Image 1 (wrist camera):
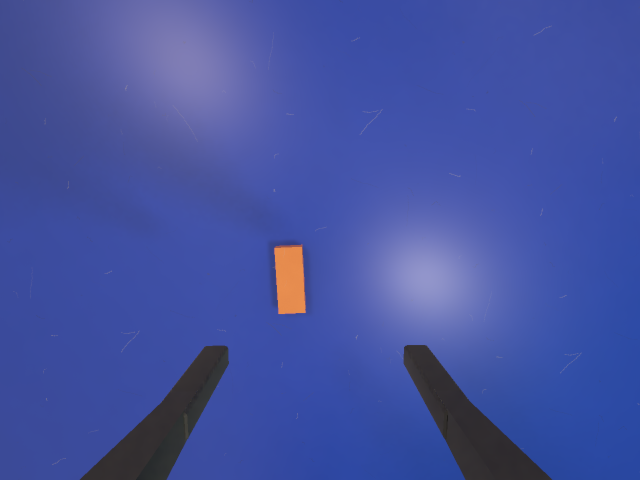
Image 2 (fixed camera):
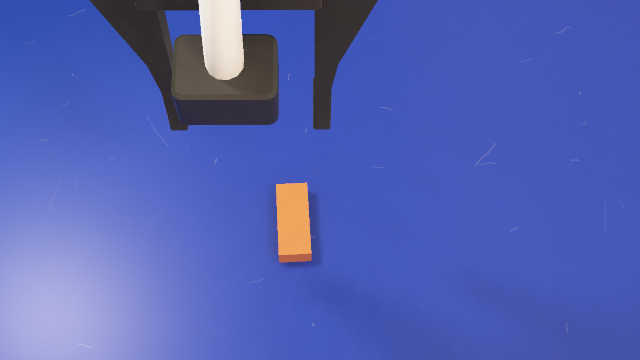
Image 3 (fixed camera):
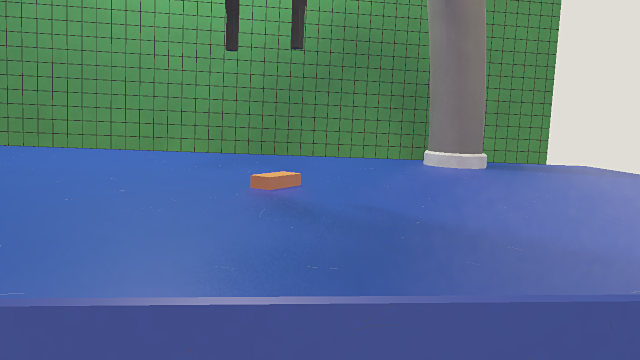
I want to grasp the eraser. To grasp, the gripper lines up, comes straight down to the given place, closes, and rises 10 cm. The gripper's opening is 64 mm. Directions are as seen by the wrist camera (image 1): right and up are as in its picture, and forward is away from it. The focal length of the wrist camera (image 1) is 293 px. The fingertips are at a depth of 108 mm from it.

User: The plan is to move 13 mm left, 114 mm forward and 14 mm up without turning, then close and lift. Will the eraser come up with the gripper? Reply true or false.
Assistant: true

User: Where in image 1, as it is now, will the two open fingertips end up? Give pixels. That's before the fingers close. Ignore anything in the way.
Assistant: (258, 276) and (343, 276)

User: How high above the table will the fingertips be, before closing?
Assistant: 4 mm

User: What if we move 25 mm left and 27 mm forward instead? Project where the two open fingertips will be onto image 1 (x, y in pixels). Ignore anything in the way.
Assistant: (192, 332) and (332, 332)

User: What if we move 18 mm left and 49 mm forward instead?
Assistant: (224, 318) and (344, 318)
